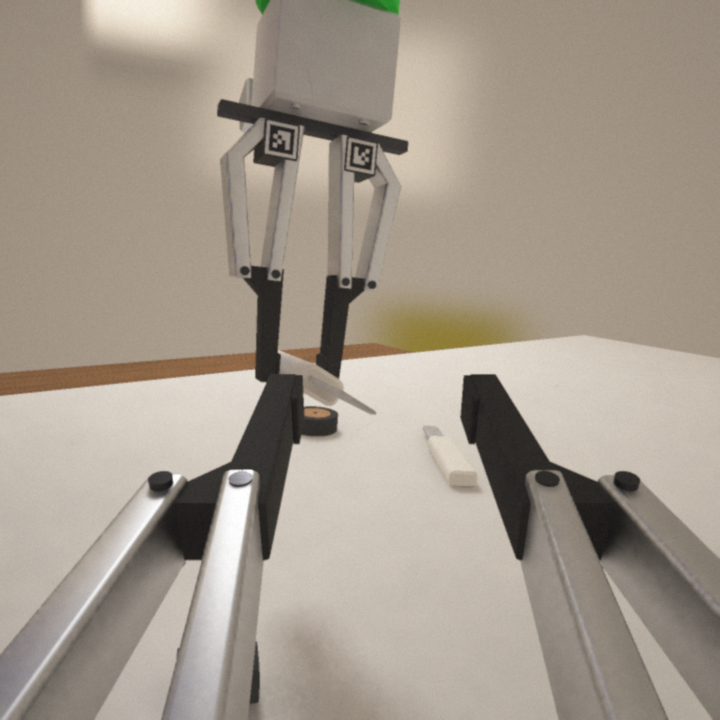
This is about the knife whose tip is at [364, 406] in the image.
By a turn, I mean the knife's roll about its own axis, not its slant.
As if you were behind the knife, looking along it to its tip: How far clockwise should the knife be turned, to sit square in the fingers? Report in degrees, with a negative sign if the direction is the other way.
28
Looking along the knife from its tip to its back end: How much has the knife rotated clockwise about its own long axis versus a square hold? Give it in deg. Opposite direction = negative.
28
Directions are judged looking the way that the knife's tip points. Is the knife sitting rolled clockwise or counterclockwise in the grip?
Counterclockwise
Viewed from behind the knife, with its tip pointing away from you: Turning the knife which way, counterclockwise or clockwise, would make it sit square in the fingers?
Clockwise
